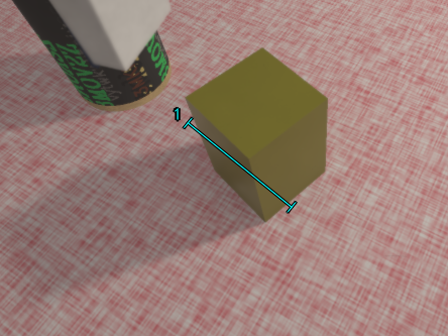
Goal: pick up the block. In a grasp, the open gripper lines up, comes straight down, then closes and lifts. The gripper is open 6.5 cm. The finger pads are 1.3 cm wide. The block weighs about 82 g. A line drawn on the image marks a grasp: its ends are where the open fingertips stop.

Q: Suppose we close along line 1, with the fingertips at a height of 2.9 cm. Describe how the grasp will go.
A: It's held firmly, and lifts cleanly.
